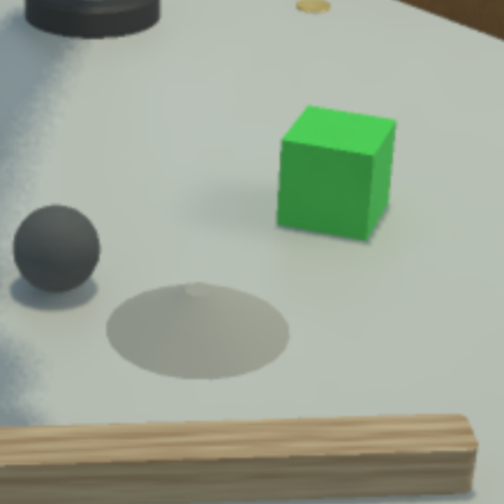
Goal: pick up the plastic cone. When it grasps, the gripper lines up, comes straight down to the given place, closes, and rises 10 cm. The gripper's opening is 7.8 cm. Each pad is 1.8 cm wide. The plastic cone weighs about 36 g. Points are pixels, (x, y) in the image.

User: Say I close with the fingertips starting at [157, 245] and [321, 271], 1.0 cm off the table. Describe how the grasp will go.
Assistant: The fingers miss it, and close on air.
